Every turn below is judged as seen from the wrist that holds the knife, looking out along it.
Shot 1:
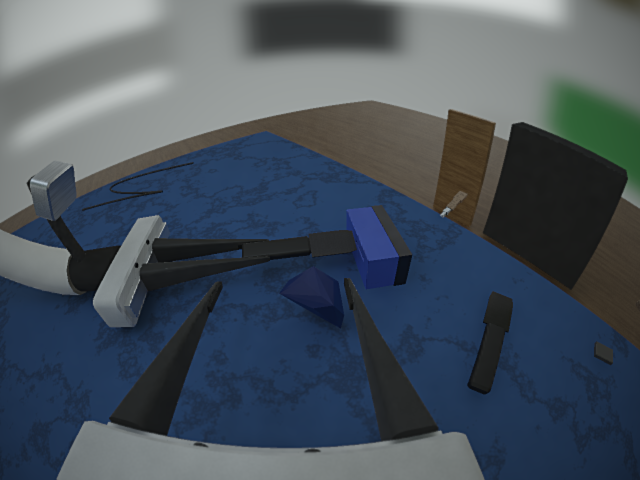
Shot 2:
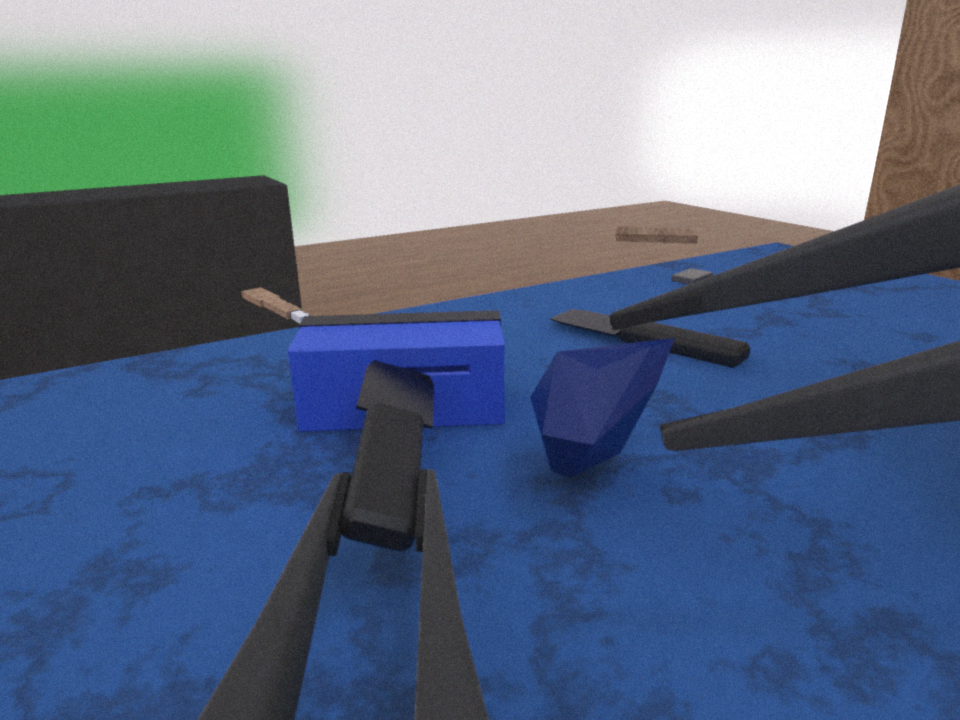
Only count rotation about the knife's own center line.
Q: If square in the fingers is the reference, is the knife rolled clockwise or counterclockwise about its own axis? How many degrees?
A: 19.3° clockwise
